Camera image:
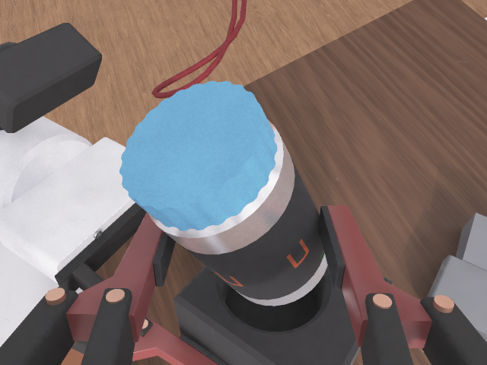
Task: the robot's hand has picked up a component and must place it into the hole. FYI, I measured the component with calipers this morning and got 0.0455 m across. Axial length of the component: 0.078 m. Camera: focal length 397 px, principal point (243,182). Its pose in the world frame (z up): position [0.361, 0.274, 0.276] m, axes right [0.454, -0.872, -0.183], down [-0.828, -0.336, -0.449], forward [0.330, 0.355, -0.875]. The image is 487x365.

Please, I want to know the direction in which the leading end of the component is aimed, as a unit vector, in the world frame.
[-0.02, -0.24, -0.97]

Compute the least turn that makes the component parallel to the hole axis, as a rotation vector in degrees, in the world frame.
[13, 21, -5]

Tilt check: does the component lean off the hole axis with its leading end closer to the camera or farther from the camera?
Farther

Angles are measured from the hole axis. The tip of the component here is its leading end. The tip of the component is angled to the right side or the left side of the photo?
It is angled to the right side.

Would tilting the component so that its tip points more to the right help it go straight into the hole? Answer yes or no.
no

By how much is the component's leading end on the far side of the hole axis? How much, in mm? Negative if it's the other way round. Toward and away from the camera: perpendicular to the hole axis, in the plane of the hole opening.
0

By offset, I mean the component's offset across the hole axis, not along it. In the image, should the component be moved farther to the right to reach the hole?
No

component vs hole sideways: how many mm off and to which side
1 mm, right

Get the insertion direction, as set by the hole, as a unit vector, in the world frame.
[-0.37, 0.00, -0.93]

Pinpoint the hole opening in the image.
(273,278)

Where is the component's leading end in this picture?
(277,253)

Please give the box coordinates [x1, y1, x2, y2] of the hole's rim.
[220, 237, 326, 329]

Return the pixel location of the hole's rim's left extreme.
(221,272)

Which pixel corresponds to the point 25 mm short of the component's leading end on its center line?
(256,226)

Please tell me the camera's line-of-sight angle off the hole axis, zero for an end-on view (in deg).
33

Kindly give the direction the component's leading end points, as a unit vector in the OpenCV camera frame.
[0.38, 0.53, 0.76]

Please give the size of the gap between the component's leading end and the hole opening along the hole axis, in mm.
19

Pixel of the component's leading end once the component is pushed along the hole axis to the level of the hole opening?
(274,278)

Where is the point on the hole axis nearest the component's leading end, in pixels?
(275,253)
